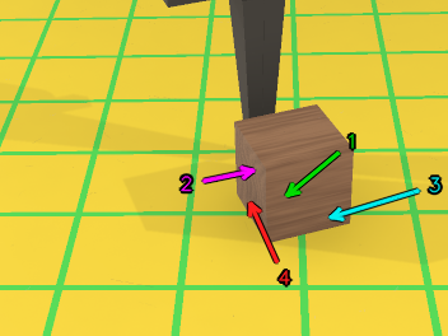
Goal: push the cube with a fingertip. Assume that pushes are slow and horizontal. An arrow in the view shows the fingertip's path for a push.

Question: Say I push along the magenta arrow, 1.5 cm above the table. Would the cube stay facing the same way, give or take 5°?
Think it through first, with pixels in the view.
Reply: The push goes from (204, 180) to (252, 170).
In the view, it goes mostly right.
The center of mass is at (292, 172). Projected to the push's height, it's at (292, 182).
The push's line passes above the center of mass.
Pushing right, above the center of mass, turns it clockwise.
Answer: No
